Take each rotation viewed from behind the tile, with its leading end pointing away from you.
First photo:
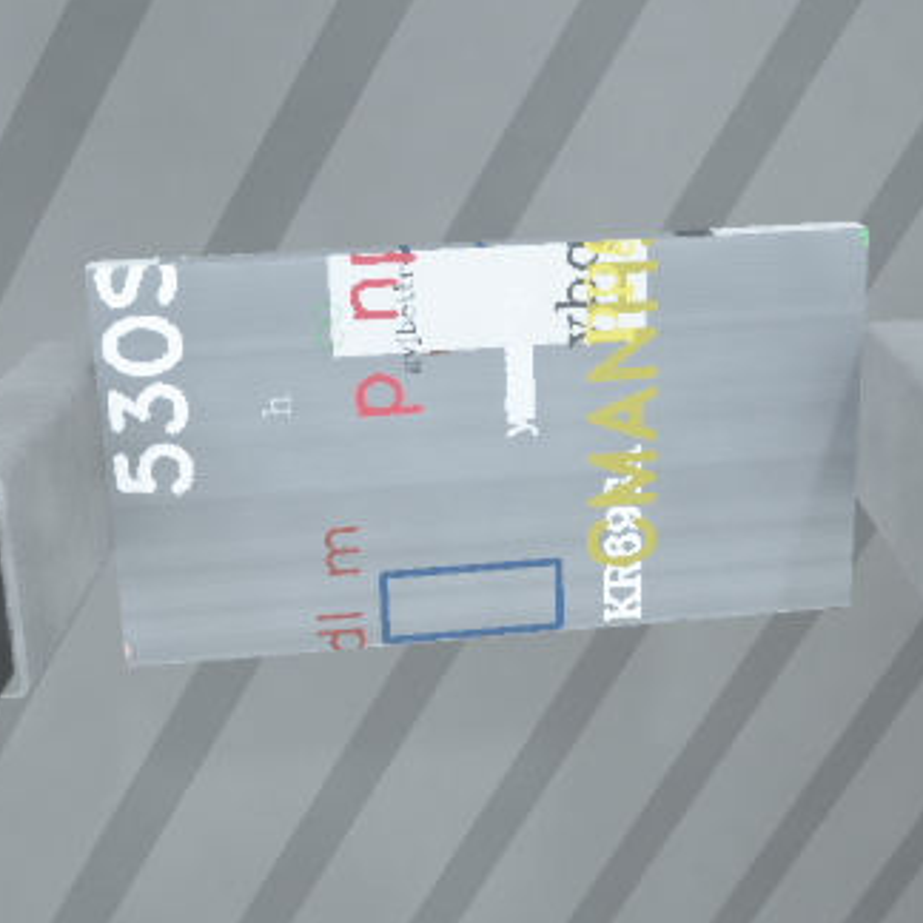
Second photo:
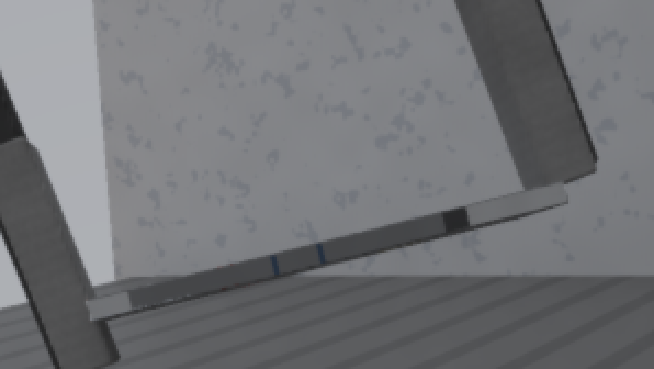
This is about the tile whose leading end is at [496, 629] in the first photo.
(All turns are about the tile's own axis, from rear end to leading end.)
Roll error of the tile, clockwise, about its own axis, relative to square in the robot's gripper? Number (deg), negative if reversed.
-8
